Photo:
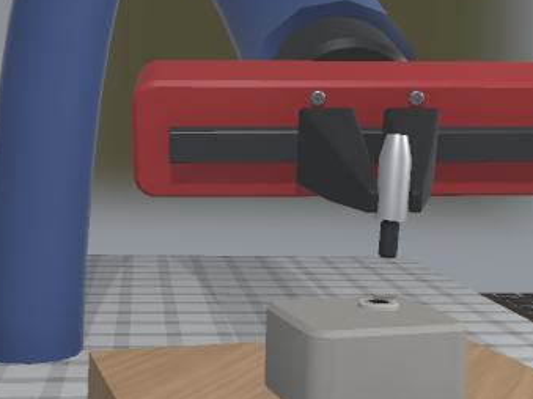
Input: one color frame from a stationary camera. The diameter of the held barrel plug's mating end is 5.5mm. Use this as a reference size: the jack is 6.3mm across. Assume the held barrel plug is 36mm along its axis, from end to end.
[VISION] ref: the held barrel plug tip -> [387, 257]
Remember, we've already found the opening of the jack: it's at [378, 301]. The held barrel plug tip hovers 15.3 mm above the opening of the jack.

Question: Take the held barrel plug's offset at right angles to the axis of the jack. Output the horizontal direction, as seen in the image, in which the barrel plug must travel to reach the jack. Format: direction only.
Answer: left
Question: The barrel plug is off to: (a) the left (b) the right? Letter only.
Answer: b
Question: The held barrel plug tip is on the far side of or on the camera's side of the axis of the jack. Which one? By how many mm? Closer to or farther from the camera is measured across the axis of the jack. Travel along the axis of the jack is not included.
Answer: Hard to tell from this view: somewhere between 14 mm to the camera's side and 3 mm to the camera's side. A closer look or another angle would help.
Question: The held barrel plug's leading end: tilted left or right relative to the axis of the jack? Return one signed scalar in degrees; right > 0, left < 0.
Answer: -3
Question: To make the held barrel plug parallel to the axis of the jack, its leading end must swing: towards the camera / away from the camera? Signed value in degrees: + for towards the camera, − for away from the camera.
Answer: -5
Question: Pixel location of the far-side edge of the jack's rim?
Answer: [378, 299]
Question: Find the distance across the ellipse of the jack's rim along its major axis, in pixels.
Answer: 21 px
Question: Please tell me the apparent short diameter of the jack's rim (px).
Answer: 4 px
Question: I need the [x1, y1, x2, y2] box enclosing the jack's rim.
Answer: [368, 299, 388, 303]
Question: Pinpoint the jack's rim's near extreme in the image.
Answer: [378, 303]
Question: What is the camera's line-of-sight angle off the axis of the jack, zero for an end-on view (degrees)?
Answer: 79°
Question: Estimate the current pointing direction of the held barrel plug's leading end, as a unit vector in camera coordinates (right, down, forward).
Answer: [-0.10, 0.99, -0.10]
